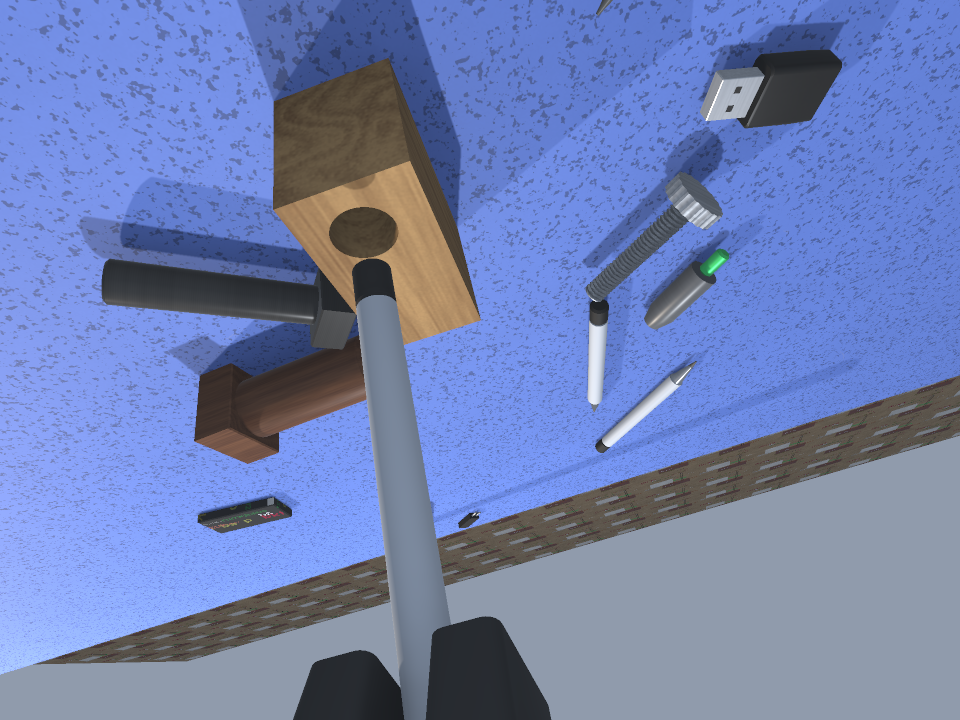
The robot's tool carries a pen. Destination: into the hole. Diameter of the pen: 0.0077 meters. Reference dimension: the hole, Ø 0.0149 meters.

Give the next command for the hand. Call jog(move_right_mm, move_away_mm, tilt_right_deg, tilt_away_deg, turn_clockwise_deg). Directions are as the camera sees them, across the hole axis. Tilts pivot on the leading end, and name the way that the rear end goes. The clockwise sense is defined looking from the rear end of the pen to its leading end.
jog(-0.5, 3.5, -1, 0, 0)
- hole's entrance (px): (364, 233)
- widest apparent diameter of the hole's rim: 69 px
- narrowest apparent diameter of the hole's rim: 51 px
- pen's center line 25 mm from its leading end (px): (386, 373)
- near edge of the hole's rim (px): (360, 207)
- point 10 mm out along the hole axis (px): (368, 267)
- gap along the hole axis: 13.6 mm
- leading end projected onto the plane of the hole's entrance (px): (365, 221)
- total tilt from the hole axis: 1°
